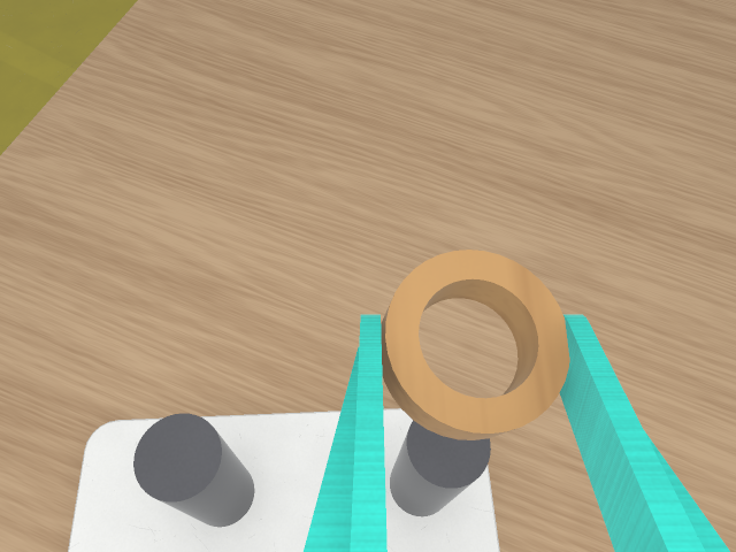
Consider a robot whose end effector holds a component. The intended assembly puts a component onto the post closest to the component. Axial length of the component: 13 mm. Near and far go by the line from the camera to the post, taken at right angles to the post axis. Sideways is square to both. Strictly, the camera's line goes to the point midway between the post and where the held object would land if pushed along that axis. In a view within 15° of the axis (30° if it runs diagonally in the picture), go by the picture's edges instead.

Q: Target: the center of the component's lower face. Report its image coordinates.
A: (463, 351)
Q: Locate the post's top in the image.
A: (448, 444)
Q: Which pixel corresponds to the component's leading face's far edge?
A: (503, 285)
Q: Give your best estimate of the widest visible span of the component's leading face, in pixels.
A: 176 px
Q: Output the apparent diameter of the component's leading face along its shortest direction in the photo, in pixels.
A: 161 px
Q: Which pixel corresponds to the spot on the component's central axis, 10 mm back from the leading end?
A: (475, 340)
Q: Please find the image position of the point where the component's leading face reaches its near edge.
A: (418, 424)
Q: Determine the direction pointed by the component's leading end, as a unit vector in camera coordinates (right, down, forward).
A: [-0.11, 0.36, 0.93]
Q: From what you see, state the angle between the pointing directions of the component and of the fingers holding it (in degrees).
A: 57°
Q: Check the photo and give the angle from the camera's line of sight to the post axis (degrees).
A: 15°
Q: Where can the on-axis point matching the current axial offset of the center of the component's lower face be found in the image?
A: (468, 416)
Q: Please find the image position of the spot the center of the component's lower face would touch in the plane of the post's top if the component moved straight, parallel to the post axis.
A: (445, 387)
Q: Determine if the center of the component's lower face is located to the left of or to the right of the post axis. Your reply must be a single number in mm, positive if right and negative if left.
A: -8.3
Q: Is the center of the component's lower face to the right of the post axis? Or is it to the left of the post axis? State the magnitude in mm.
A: left, 8.3 mm
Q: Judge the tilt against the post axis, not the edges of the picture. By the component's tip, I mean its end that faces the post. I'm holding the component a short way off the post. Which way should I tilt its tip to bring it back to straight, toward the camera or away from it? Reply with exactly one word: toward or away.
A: toward
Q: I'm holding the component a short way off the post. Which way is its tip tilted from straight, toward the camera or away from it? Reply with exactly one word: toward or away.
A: away
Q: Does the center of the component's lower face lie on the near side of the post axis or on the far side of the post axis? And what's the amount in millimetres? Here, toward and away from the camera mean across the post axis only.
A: far side, 12.8 mm
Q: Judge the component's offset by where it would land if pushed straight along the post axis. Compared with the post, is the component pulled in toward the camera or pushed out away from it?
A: Pushed out
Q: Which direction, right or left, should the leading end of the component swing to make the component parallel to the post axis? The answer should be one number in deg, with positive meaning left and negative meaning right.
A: -7
